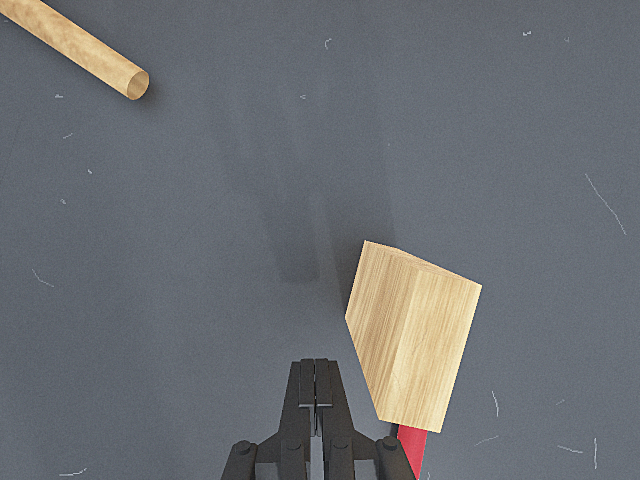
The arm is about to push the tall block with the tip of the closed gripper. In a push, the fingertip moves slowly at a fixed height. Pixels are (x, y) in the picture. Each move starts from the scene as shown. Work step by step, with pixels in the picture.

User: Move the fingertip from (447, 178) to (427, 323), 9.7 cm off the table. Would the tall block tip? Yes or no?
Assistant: Center of mass: (390, 306)
The push is 9.7 cm up, and the edge of the base is 2.4 cm past the center of mass.
Tipping takes table friction over about 0.2, and most tables have more.
Answer: Yes

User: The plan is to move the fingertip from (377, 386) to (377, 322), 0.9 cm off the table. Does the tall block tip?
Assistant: Center of mass: (390, 306)
The push is 0.9 cm up, and the edge of the base is 2.0 cm past the center of mass.
Tipping takes table friction over about 2.2, and most tables have less.
Answer: No
